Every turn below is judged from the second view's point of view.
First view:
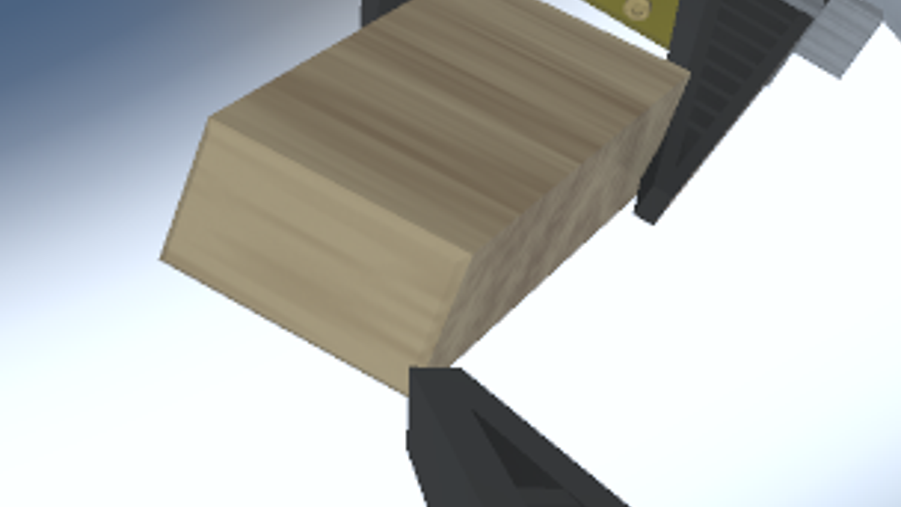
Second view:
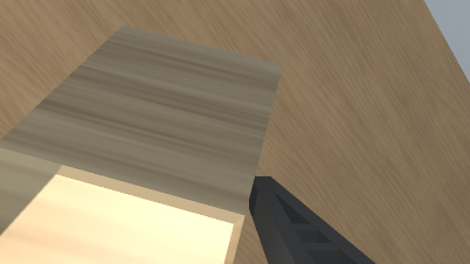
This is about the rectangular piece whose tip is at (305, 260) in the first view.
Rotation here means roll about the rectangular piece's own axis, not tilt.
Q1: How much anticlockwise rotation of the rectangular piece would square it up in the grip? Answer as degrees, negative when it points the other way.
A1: 11
